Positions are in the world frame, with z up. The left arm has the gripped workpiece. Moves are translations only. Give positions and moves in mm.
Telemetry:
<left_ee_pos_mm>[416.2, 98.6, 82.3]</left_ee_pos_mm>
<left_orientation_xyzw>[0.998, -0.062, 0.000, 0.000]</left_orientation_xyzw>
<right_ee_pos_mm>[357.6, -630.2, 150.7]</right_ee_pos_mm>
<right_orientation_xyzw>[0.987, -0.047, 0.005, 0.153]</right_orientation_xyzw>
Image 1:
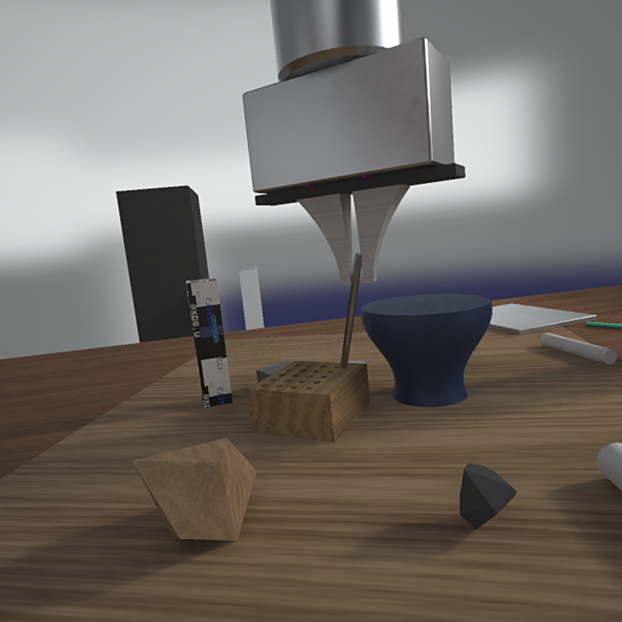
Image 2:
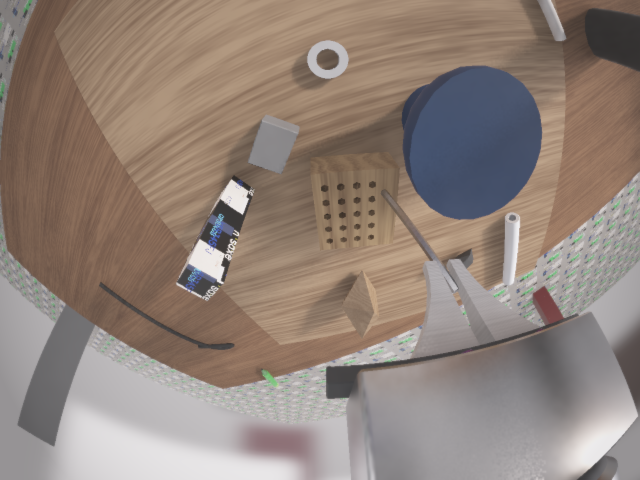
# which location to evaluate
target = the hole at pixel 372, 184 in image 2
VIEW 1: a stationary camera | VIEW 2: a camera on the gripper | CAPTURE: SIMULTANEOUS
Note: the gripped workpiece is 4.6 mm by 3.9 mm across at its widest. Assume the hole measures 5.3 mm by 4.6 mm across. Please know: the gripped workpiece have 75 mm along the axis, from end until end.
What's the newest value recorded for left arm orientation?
[0.998, -0.062, 0.000, 0.000]
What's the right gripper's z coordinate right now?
150.7
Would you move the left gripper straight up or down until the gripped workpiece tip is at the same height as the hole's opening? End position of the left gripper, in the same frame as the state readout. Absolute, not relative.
[416.2, 98.6, 80.6]
